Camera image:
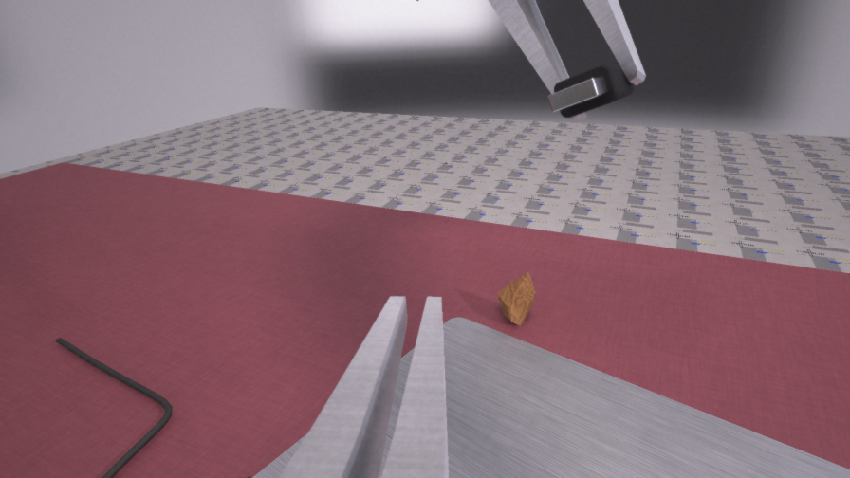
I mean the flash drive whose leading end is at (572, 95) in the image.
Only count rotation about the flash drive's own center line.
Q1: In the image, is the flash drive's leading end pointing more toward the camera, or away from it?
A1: toward

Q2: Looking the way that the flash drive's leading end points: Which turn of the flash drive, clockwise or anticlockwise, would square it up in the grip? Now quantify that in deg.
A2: clockwise, 14.1 deg
